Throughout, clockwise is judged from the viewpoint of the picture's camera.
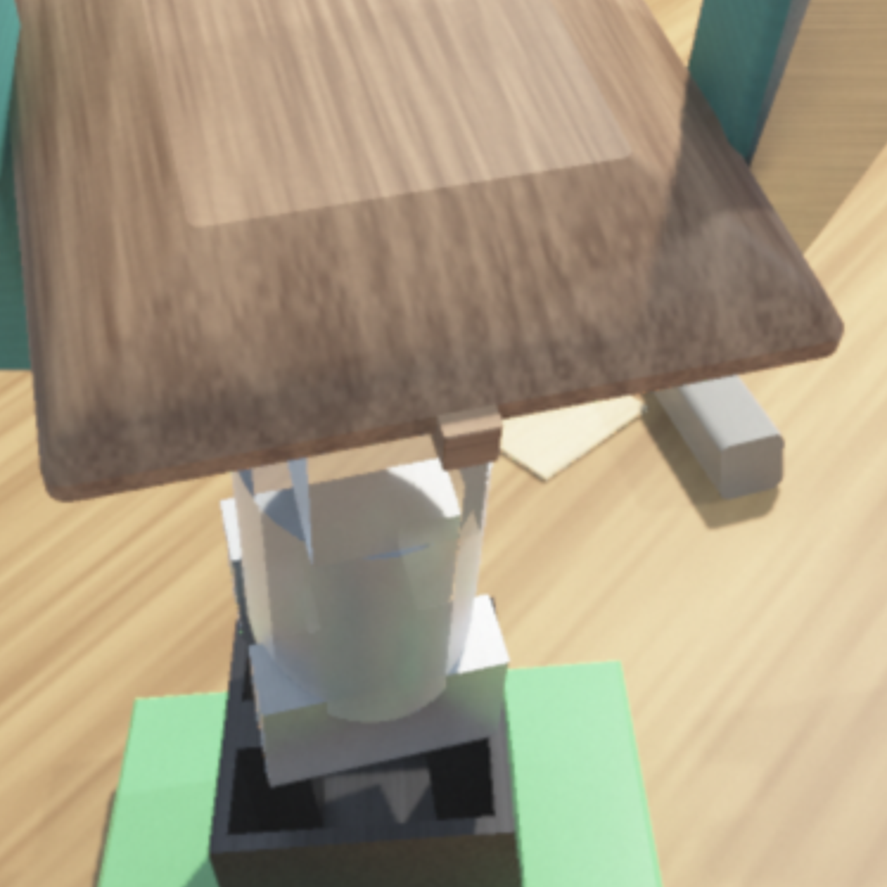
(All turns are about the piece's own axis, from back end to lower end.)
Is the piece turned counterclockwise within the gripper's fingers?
Yes
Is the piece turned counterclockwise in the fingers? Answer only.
Yes
